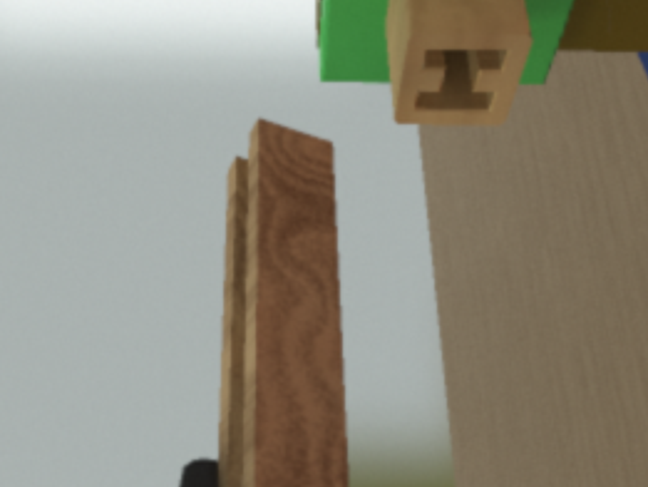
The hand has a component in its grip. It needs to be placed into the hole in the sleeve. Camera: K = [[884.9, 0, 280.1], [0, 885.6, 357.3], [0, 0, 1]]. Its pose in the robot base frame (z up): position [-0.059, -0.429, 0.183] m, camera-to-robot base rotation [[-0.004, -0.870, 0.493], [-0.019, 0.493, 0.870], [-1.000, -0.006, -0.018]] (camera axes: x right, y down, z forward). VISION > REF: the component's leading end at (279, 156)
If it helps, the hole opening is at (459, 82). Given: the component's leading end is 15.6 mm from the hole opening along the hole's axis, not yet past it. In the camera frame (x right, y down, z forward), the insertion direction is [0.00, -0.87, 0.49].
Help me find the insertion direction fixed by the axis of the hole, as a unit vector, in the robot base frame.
[1.00, 0.00, 0.00]
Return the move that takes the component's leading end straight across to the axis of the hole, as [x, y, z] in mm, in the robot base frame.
[0.0, -0.9, -29.6]
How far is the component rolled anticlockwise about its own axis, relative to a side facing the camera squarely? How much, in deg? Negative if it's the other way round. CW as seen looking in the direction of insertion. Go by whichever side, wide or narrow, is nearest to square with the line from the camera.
-24
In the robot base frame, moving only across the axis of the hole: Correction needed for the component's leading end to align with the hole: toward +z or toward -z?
-z
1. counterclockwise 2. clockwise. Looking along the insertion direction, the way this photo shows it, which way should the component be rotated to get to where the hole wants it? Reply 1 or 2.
1
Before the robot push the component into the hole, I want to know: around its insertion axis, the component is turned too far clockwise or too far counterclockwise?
Too far clockwise
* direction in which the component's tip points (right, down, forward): [0.00, -0.86, 0.51]
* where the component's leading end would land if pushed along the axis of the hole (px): (279, 84)
